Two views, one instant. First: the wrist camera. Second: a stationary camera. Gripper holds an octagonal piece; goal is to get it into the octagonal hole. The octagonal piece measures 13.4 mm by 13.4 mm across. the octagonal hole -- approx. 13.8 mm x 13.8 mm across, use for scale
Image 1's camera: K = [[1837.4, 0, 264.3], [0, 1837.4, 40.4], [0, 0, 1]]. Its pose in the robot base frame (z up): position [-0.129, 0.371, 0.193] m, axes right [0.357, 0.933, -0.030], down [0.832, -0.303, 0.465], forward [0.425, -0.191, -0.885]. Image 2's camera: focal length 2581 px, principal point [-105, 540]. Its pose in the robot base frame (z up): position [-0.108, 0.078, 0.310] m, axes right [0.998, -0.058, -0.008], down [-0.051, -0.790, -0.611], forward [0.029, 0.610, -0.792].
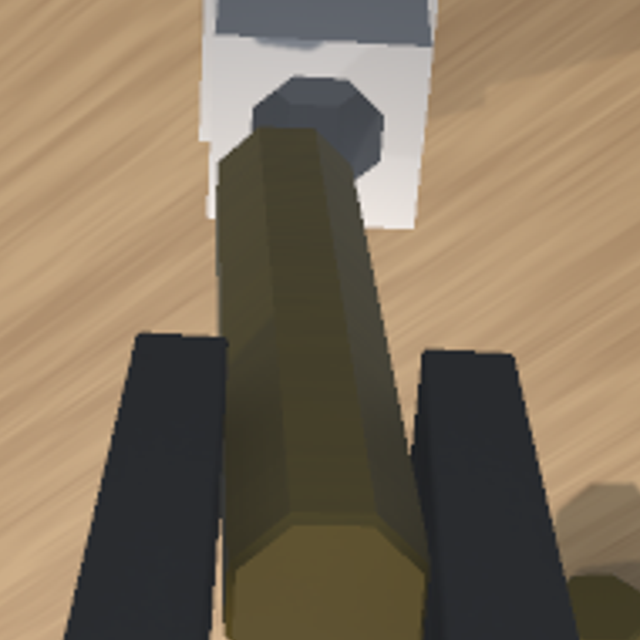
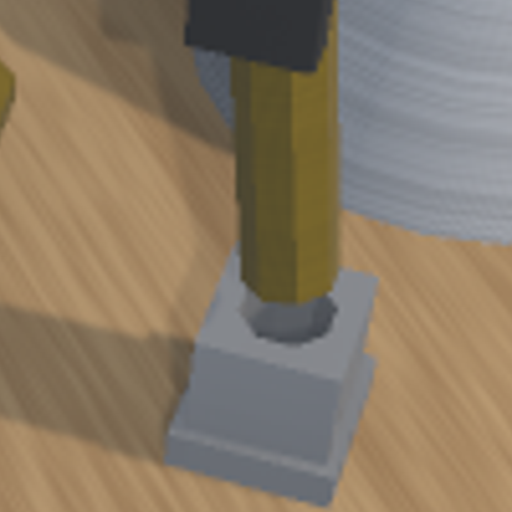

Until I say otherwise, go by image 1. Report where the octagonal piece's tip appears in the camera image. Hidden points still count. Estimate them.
[283, 187]
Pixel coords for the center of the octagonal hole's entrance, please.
[316, 134]
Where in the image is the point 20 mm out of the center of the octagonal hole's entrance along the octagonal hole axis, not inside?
[315, 242]
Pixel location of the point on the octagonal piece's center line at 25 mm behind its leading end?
[295, 303]
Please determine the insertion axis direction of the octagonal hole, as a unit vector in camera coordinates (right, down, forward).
[0.03, -0.47, 0.88]
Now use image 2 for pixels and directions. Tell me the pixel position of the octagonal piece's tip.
[290, 275]
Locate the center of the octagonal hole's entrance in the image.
[287, 309]
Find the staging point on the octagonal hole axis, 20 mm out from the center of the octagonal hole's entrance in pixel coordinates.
[303, 214]
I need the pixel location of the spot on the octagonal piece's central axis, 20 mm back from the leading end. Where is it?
[287, 167]
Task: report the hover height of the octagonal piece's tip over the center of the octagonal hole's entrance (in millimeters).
11
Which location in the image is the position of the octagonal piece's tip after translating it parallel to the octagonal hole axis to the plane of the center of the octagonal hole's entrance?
[282, 325]
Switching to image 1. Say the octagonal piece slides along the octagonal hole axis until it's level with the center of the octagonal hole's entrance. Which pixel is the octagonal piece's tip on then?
[285, 134]
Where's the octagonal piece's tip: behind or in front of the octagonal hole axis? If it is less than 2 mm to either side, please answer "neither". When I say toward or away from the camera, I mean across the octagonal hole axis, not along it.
neither
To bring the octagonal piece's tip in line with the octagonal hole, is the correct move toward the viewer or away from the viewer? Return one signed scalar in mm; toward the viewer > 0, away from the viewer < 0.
0
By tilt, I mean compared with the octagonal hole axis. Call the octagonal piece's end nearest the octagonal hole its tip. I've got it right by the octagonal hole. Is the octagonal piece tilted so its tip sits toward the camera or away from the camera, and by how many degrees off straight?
Tip away from the camera, 9°
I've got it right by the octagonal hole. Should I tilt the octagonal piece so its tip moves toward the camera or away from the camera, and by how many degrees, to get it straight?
Tip toward the camera, 9°
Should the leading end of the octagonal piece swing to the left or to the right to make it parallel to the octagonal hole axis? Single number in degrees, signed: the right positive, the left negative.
4
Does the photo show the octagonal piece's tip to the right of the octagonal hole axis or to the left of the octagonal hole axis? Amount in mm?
3 mm left
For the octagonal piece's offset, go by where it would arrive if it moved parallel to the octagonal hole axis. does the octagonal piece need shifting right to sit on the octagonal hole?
yes
